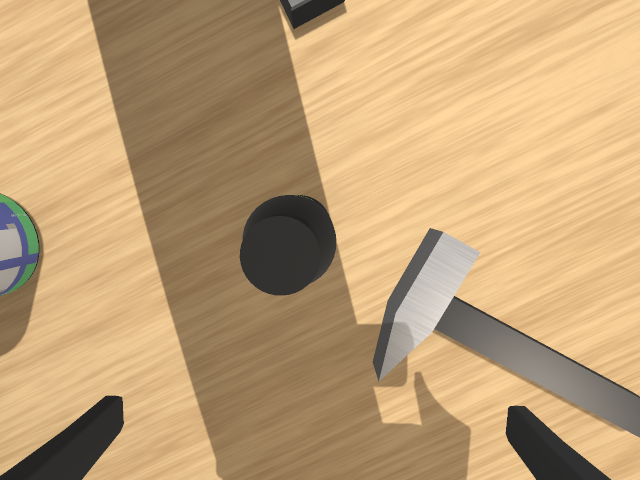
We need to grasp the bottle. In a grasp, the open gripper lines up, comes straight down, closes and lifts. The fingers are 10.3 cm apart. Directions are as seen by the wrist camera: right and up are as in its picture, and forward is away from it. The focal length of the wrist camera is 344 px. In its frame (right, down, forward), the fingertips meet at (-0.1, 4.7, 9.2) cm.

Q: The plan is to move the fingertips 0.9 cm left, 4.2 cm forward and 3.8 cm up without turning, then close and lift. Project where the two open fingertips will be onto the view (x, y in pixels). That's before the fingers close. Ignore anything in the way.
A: (161, 259) and (425, 266)

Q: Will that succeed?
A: Yes

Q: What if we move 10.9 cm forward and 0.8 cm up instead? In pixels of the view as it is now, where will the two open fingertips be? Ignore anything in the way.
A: (229, 304) and (405, 308)

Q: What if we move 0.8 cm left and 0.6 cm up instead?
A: (95, 390) and (478, 400)

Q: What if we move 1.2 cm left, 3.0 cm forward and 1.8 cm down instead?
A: (136, 420) and (427, 427)

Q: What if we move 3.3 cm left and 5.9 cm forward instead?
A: (125, 344) and (358, 350)

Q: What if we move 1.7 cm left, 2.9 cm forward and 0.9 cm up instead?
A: (122, 346) and (414, 353)

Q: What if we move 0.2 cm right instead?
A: (132, 411) and (516, 420)

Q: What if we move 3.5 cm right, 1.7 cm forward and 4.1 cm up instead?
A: (265, 256) and (590, 264)
